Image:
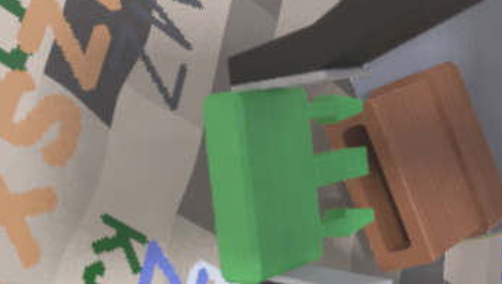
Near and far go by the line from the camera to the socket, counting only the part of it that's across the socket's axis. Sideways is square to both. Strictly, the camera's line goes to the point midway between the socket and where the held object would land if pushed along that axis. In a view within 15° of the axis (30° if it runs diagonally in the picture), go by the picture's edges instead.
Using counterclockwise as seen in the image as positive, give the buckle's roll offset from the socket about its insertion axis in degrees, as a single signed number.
-13
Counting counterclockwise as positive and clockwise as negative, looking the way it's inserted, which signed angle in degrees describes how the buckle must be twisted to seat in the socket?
13°
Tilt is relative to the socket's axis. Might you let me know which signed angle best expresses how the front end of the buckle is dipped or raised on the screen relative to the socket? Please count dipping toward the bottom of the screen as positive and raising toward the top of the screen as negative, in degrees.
+6°
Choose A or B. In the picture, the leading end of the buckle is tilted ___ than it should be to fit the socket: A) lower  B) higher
A
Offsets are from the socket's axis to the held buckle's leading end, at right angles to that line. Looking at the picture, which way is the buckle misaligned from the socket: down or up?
Up
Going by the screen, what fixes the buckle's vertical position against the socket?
Bring it lower
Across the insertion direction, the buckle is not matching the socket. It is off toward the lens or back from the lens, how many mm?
Toward the lens, 8 mm.
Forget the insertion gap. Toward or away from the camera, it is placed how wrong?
Too much toward the camera
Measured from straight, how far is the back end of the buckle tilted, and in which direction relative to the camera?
8°, toward the camera
